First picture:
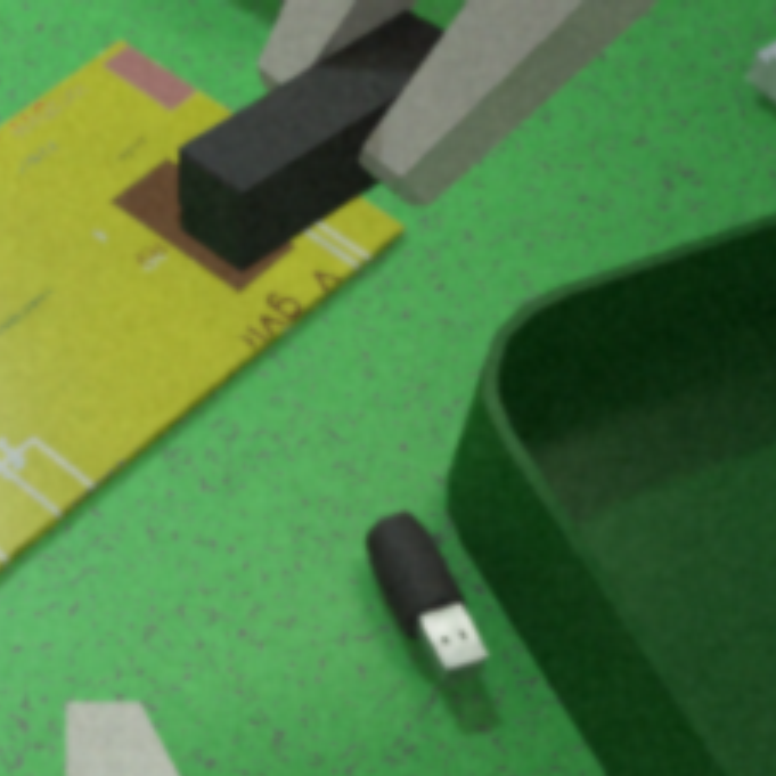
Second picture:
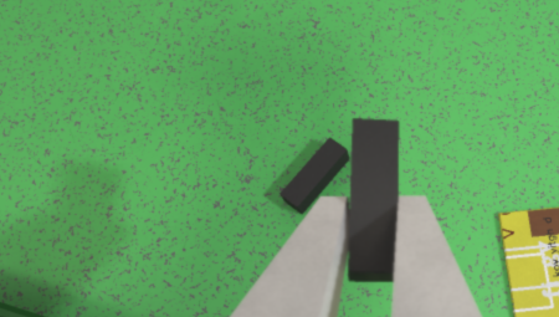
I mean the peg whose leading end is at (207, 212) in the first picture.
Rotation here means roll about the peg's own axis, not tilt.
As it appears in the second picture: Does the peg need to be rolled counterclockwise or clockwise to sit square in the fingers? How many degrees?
6.8° counterclockwise

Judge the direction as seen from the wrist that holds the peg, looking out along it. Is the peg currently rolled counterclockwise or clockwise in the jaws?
clockwise

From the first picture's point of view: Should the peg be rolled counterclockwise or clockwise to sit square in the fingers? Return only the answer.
clockwise

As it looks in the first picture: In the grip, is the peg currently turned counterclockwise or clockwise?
counterclockwise
